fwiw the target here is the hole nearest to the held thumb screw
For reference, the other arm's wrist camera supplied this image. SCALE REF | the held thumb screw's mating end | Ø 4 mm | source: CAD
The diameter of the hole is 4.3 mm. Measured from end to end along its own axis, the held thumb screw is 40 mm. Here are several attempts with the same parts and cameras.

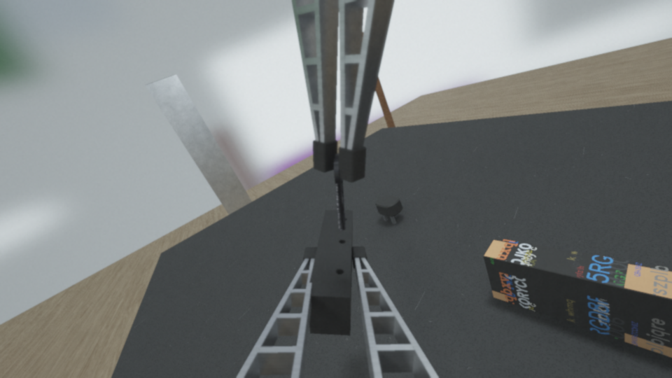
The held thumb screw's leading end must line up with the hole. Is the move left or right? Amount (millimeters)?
Left, 1.7 mm
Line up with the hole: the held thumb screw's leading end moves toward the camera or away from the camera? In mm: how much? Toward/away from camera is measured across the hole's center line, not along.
Away, 0.1 mm

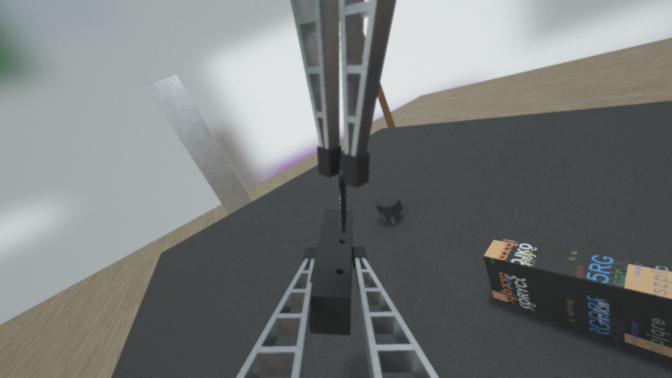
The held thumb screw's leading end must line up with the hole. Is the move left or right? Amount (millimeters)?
Left, 2.0 mm
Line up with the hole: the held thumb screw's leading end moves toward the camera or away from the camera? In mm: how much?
Toward, 2.0 mm

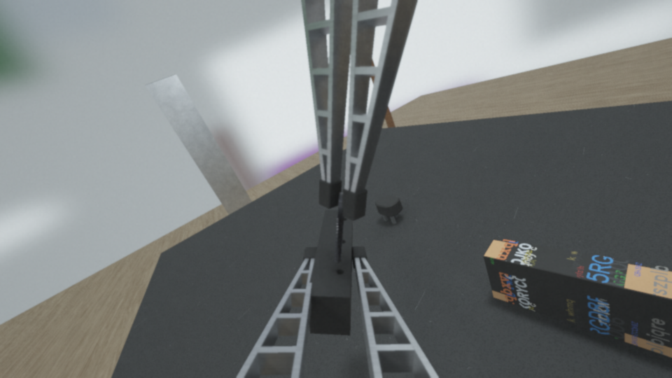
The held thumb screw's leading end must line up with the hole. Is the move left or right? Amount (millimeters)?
Right, 1.1 mm
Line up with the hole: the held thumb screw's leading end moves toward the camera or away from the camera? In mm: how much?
Toward, 0.5 mm

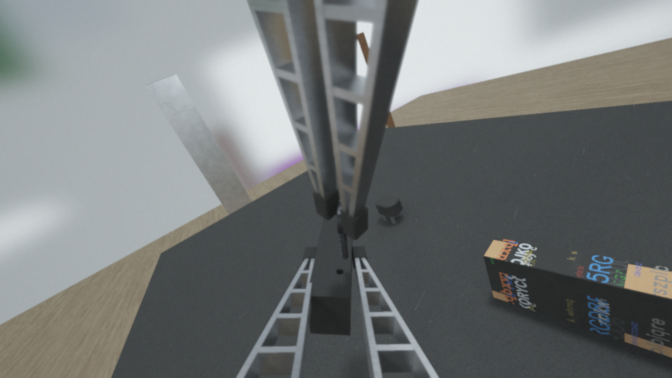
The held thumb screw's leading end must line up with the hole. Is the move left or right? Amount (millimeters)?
Left, 3.1 mm
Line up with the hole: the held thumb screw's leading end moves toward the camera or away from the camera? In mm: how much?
Away, 0.1 mm

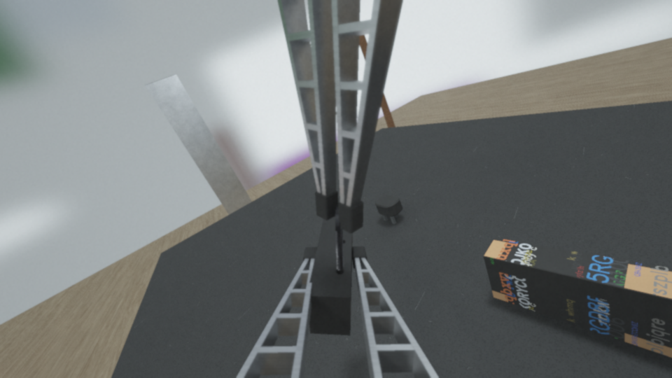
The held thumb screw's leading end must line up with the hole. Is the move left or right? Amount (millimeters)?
0.0 mm
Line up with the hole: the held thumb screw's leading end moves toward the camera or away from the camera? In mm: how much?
0.0 mm
